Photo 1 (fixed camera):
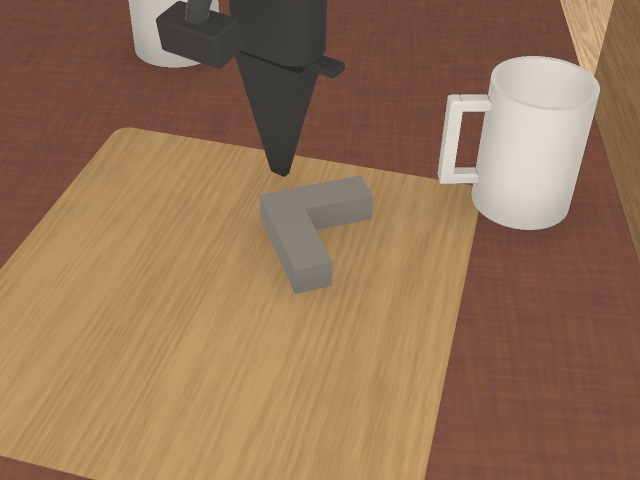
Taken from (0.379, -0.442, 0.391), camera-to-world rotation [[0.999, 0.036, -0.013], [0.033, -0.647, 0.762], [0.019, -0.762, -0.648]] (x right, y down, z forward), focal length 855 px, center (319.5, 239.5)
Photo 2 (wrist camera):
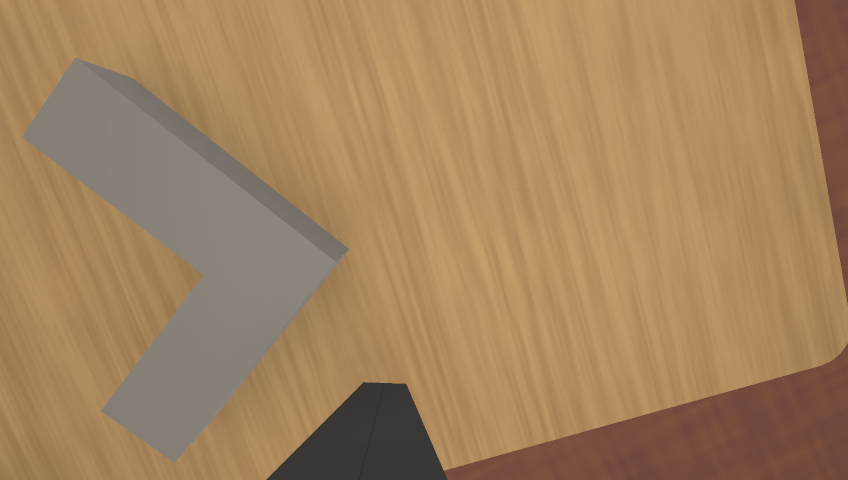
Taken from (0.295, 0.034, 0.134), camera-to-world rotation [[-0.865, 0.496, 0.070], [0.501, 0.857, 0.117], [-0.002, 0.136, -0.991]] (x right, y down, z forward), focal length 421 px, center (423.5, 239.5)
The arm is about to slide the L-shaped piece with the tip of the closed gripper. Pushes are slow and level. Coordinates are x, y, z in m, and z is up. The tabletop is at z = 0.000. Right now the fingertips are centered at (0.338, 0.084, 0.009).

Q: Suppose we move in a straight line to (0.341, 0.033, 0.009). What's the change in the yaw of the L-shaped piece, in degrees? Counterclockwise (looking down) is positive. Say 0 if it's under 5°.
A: 18

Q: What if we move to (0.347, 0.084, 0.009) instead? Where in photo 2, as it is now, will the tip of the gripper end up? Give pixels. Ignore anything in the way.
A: (361, 401)

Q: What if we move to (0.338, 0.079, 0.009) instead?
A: (377, 376)

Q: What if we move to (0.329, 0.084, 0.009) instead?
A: (410, 375)
